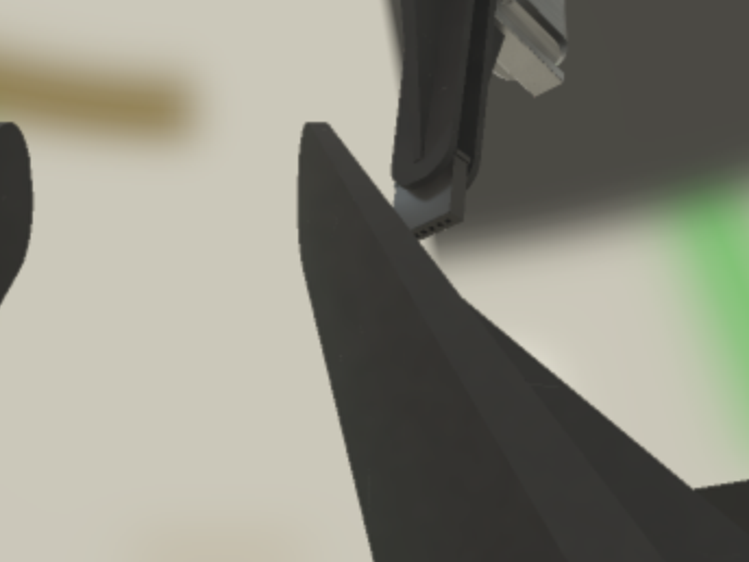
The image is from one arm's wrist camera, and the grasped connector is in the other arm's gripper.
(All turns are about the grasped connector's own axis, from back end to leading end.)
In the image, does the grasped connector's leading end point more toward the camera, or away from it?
Toward

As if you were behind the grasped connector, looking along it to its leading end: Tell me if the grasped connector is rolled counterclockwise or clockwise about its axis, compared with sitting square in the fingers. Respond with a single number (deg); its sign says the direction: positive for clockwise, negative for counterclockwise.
4

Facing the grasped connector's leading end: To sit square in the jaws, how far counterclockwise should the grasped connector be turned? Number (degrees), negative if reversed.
-4

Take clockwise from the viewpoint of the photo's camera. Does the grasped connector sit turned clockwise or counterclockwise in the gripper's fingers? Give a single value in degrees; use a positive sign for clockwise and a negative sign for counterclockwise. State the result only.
-4
